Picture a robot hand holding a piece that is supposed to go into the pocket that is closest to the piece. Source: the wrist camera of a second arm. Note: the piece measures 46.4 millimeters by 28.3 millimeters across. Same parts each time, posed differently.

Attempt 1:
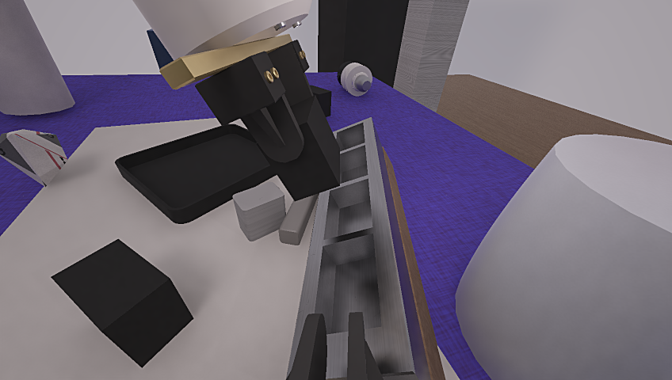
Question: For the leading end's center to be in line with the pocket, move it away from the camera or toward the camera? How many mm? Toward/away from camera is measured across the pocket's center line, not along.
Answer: toward, 14 mm

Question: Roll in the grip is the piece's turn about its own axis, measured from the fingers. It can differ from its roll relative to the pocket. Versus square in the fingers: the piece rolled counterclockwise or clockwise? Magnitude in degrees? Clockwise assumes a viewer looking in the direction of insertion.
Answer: counterclockwise, 2.4°

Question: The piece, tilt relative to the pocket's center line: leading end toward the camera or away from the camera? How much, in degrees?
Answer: 0.0°

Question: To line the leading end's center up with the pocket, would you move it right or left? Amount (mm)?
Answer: right, 6 mm

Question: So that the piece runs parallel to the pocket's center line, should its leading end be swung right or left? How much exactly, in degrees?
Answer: 0.0°

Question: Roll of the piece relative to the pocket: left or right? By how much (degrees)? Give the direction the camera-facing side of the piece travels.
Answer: right, 2.4°
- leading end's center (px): (319, 172)
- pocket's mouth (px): (348, 206)
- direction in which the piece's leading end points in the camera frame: [0.40, 0.75, 0.53]

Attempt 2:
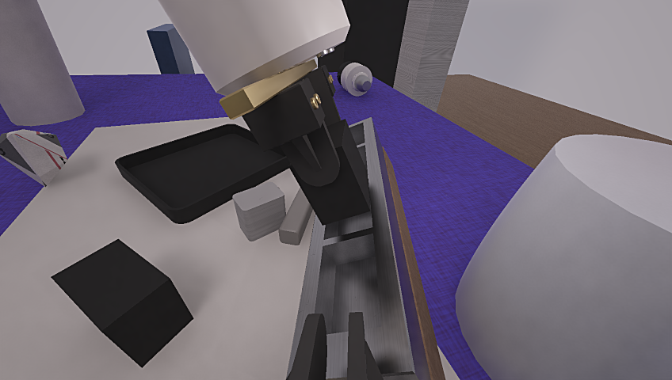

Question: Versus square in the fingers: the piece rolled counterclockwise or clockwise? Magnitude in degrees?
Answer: 0.0°

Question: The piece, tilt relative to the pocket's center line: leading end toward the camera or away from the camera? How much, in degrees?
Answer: toward, 5.4°

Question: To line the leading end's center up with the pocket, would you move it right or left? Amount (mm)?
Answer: left, 3 mm

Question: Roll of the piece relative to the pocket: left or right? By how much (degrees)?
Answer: right, 1.4°
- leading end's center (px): (347, 195)
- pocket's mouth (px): (348, 206)
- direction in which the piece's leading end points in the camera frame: [0.40, 0.80, 0.45]
